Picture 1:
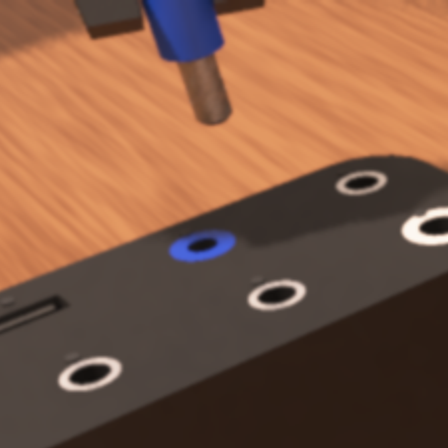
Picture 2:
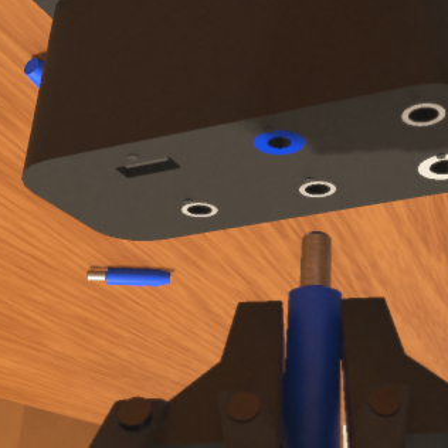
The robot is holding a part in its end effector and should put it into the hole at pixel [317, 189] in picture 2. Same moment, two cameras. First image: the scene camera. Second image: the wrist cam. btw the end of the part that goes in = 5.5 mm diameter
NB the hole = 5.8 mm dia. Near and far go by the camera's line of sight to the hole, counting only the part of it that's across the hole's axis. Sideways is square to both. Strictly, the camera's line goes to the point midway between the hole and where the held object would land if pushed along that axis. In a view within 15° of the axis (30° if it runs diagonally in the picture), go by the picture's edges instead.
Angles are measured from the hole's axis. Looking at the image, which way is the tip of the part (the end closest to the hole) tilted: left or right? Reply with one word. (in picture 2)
right
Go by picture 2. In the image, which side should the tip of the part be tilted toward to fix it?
Left
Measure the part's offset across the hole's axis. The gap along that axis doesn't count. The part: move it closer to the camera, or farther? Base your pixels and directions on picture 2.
Farther
